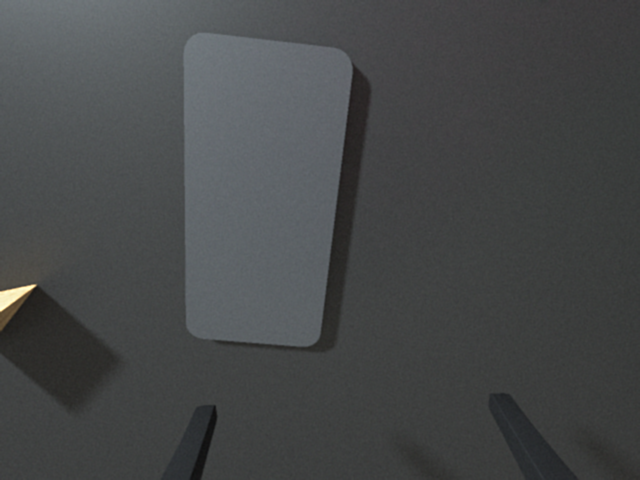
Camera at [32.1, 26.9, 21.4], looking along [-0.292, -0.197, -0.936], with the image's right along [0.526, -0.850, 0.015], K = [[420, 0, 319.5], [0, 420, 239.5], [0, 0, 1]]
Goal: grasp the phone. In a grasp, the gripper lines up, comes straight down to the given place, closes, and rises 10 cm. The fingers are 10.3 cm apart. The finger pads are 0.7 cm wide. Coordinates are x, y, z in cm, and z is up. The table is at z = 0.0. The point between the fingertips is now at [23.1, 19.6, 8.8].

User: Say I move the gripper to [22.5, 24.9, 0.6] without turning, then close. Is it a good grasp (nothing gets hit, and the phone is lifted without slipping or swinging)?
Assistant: Yes.

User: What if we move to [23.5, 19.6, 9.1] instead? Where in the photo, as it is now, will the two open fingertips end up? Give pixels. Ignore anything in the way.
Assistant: [219, 409] and [498, 398]

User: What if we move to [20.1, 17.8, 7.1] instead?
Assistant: [231, 445] and [462, 436]

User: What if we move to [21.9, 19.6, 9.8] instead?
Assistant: [195, 454] and [478, 443]

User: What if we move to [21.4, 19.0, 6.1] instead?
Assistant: [225, 399] and [452, 389]
